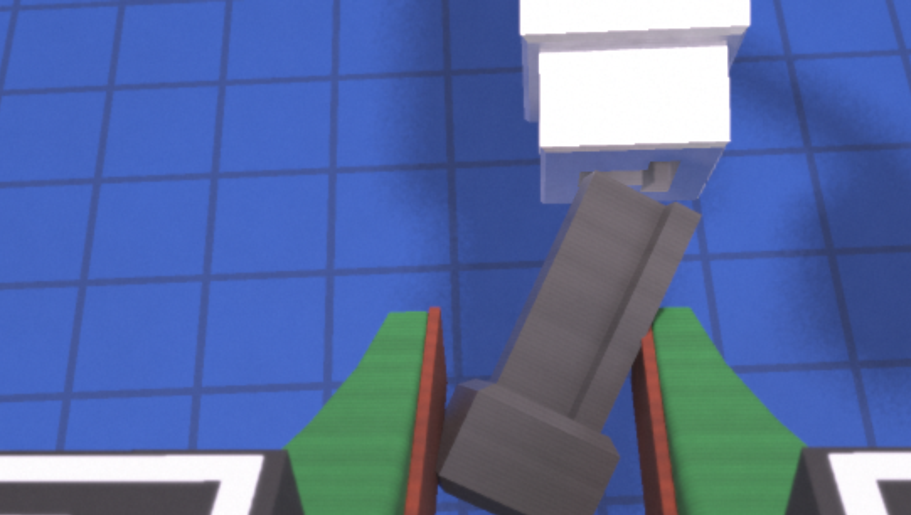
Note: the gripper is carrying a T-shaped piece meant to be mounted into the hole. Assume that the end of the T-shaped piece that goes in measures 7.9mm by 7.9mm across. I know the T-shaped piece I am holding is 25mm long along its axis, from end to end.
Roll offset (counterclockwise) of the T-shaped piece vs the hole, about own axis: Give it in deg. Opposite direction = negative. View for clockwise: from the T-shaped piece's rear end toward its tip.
-14
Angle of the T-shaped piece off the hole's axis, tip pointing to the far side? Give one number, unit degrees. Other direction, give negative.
0
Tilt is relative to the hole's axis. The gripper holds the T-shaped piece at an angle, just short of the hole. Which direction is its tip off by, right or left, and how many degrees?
Right, 26 degrees
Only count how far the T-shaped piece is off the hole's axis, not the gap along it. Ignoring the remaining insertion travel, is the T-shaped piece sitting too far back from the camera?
No.
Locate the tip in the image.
[636, 198]
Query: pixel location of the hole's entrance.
[626, 178]
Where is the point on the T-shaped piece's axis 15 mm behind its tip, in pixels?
[551, 380]
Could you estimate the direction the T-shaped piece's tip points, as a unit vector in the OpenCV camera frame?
[0.42, -0.91, 0.00]
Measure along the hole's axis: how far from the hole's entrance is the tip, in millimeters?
5.8 mm
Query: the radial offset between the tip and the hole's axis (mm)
13.0 mm
